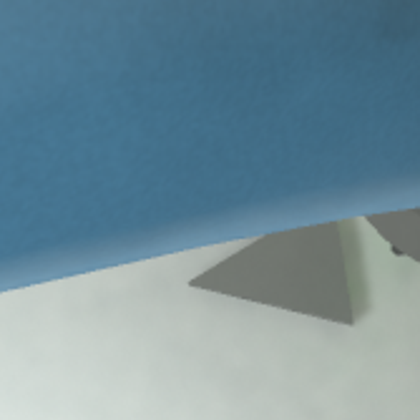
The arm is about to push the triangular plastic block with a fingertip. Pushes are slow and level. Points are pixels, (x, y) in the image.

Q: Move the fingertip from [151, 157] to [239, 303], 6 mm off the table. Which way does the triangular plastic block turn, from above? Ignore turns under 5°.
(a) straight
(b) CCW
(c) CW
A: b
